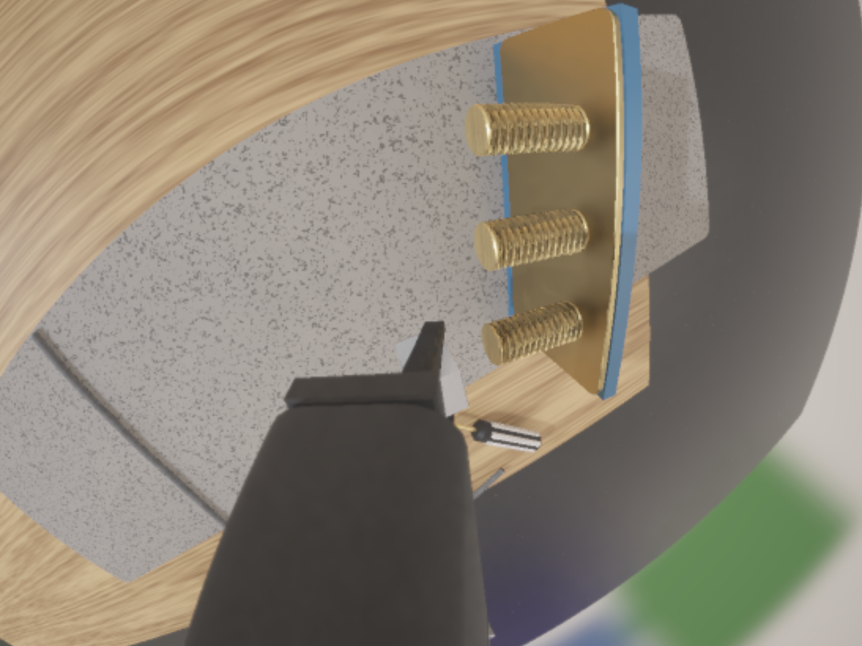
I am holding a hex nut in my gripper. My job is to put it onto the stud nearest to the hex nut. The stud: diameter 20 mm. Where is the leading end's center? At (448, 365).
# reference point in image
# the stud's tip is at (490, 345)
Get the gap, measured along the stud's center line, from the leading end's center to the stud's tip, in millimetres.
22.7

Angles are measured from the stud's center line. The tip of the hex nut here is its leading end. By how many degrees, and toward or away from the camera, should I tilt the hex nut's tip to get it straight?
4 degrees, away from the camera.

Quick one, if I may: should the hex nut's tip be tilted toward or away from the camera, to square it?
Away

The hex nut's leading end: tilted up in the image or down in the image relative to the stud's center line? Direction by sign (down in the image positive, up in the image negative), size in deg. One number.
-5

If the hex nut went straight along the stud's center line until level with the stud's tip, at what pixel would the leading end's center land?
(500, 349)

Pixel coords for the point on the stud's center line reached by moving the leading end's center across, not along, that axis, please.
(441, 360)

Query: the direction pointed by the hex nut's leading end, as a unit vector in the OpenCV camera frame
[0.90, -0.38, 0.23]

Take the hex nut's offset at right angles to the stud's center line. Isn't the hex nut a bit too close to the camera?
Yes
